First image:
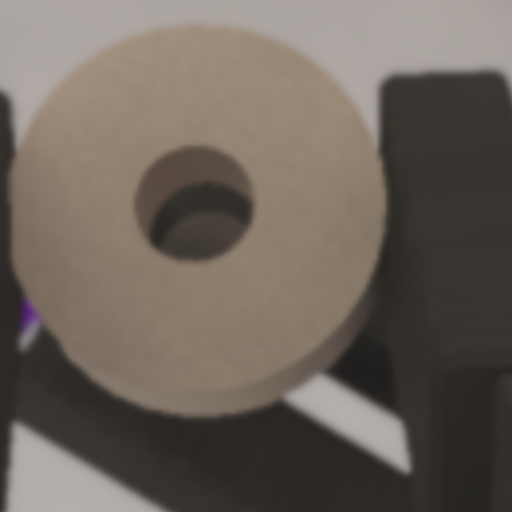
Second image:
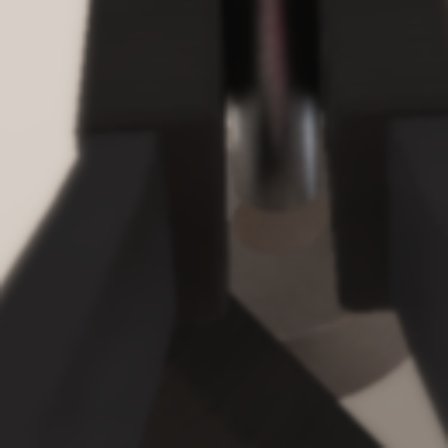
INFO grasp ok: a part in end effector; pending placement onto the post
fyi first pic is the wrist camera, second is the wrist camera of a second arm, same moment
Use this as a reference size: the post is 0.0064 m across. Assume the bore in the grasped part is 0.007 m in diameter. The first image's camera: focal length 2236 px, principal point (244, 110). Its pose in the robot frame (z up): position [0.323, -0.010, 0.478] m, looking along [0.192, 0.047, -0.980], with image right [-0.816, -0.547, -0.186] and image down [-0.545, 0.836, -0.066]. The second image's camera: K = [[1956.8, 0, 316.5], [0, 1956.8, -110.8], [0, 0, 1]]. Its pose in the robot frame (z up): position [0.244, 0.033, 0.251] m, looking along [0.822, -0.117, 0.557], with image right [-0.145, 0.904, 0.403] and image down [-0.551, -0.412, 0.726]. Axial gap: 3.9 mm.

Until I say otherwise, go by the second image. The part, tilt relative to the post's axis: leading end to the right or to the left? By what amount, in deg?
7° left

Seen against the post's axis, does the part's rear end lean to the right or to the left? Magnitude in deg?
7° right

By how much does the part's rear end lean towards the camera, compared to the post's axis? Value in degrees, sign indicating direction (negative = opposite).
-1
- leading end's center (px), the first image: (206, 237)
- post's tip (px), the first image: (210, 259)
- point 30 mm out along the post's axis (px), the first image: (205, 56)
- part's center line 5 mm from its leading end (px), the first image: (198, 215)
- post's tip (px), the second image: (277, 179)
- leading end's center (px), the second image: (280, 217)
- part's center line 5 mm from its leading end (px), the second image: (291, 264)
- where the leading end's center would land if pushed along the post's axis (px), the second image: (278, 177)
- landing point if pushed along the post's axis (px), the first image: (206, 259)
